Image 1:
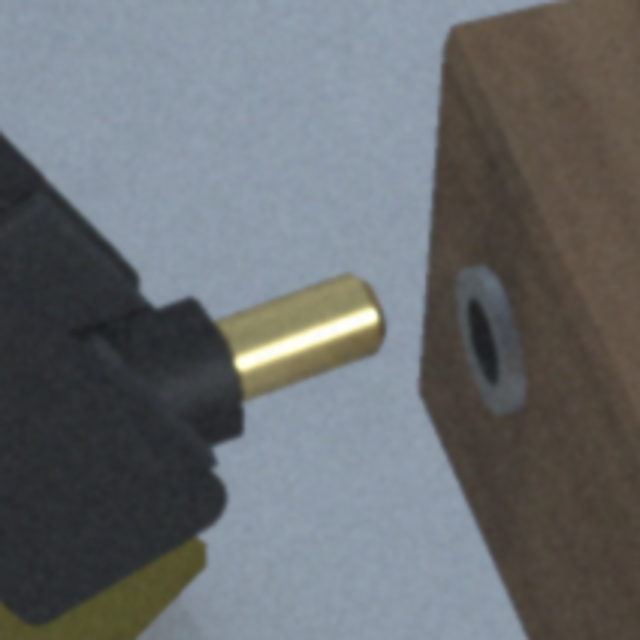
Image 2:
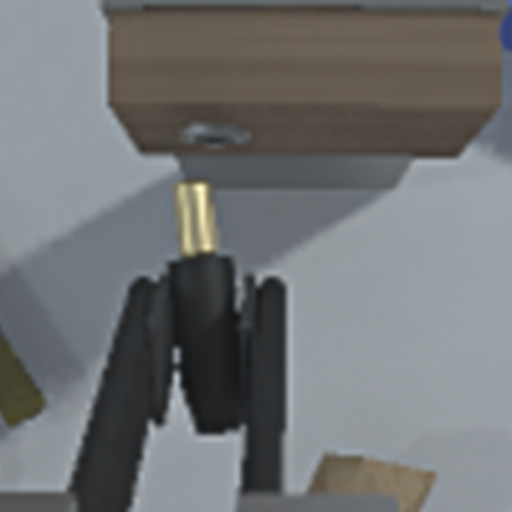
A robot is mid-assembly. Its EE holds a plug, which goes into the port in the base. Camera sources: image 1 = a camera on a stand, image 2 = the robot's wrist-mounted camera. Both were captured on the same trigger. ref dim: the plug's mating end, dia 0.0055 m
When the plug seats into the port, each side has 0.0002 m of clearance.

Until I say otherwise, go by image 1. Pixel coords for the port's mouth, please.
(483, 341)
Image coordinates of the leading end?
(373, 309)
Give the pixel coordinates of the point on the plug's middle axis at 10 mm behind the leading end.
(228, 361)
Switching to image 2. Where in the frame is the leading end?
(191, 180)
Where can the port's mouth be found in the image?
(214, 138)
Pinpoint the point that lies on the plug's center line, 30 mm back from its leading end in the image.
(214, 396)
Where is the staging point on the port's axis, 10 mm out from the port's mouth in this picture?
(213, 208)
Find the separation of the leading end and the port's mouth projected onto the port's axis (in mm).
6 mm
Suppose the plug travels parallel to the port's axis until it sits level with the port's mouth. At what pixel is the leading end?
(192, 135)
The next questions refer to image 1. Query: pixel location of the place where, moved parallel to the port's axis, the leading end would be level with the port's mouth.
(468, 285)
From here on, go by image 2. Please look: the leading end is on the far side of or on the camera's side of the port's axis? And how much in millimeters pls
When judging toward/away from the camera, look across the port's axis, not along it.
Camera's side, 2 mm
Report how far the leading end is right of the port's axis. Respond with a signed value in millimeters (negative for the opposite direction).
-3
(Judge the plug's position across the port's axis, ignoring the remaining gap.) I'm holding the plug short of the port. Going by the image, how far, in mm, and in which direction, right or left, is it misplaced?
3 mm, left
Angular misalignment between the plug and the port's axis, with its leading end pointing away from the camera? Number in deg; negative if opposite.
-1
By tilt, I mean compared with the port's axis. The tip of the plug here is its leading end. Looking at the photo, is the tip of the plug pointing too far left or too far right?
It's pointing too far left.
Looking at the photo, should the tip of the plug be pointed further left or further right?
It should be pointed further right.
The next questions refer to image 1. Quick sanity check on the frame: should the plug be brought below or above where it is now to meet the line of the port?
Below
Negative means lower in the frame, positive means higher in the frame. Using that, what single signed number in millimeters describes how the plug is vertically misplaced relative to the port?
+4 mm
